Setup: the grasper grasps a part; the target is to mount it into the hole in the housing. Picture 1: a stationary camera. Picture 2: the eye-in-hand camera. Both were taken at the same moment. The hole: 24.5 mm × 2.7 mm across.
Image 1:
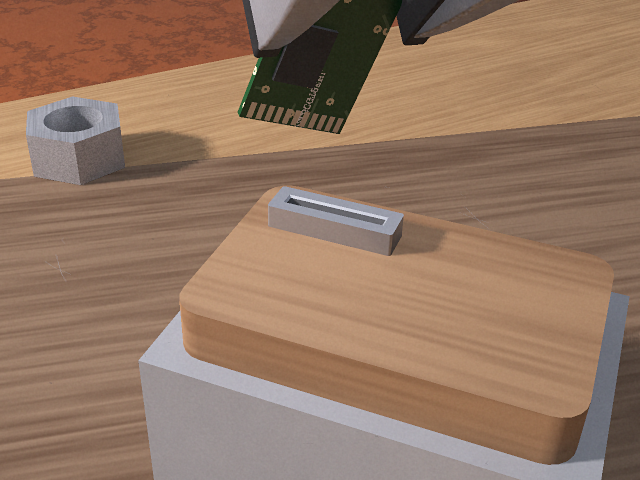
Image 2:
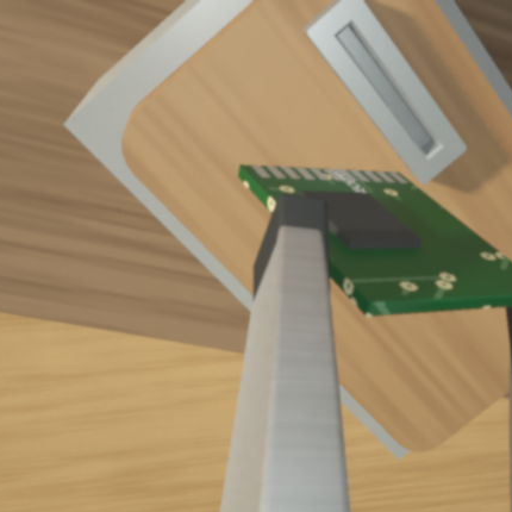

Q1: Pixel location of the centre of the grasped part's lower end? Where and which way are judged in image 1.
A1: (289,124)
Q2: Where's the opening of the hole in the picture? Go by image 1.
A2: (335,209)
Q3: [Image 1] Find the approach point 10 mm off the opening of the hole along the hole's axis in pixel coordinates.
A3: (337,173)
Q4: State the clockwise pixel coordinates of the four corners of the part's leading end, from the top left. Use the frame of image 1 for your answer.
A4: (237,112), (337,130), (339,134), (239,117)
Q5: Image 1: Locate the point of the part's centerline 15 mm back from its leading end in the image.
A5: (316,62)
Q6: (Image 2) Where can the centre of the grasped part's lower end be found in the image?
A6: (322,173)
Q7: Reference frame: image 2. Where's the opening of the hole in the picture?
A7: (391,93)
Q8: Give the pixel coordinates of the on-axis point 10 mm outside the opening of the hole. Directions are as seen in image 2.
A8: (405,102)
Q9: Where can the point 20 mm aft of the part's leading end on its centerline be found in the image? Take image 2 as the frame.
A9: (399,243)
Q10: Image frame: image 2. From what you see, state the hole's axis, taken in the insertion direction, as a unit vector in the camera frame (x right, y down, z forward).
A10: [-0.22, -0.43, 0.87]
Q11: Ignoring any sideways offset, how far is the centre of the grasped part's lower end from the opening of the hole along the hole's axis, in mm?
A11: 29.3 mm
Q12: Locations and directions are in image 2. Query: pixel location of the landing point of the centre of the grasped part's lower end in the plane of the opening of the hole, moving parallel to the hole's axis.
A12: (296,132)
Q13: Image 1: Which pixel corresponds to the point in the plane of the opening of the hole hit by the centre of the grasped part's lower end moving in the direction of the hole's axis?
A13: (289,239)
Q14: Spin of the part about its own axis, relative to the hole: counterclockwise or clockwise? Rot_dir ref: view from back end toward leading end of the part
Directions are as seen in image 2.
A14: Counterclockwise
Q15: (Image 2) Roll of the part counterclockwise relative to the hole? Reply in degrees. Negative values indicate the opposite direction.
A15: 41
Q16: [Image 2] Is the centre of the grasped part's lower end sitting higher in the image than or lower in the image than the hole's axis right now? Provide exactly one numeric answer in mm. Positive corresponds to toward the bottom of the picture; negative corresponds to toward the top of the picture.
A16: 5.5
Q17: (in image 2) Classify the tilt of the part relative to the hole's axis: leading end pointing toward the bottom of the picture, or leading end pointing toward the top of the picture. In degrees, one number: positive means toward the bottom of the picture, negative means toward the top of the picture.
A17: -11
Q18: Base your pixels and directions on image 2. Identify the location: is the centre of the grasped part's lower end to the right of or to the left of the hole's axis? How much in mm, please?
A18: 15.9 mm left
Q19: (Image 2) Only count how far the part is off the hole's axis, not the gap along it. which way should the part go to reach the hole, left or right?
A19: right
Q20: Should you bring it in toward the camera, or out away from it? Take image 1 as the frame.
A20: Out away from it
